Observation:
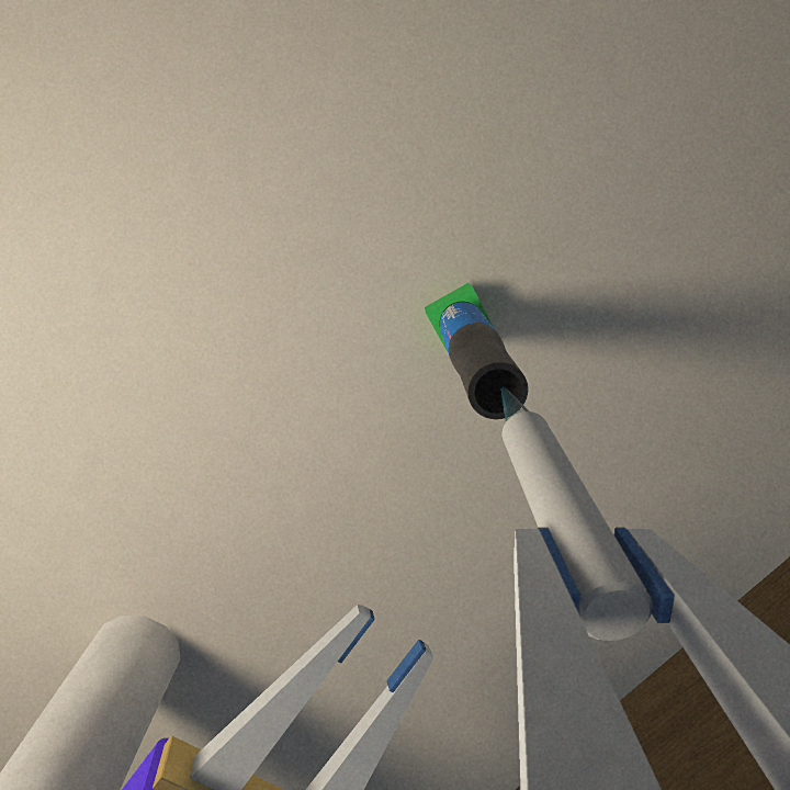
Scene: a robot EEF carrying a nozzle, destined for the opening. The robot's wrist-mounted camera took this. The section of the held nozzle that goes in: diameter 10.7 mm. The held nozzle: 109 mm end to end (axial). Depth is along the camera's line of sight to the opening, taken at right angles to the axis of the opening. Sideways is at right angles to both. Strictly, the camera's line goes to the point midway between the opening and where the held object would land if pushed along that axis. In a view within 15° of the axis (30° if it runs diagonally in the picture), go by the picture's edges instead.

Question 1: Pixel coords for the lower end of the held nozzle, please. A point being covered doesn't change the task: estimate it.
(503, 389)

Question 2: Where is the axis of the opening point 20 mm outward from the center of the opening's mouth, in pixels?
(507, 409)

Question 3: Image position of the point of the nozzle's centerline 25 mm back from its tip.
(518, 419)

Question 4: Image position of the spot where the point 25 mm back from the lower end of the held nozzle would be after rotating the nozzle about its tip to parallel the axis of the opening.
(517, 413)

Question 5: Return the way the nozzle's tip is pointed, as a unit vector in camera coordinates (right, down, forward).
[-0.01, -0.40, 0.92]

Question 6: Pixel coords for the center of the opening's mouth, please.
(498, 391)

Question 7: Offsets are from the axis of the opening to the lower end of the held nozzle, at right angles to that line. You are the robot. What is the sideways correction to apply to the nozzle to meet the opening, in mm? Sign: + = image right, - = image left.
-2.3 mm

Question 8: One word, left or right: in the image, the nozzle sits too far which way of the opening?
right

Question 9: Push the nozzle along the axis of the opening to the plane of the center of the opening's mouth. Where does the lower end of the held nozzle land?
(498, 379)

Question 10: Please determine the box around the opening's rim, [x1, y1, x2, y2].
[474, 369, 521, 413]

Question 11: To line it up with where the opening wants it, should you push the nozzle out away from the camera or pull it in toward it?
Push out

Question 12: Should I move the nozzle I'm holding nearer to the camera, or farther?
I should move it farther.

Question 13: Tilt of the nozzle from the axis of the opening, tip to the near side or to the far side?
near side

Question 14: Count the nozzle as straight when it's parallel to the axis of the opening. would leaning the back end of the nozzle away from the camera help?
no
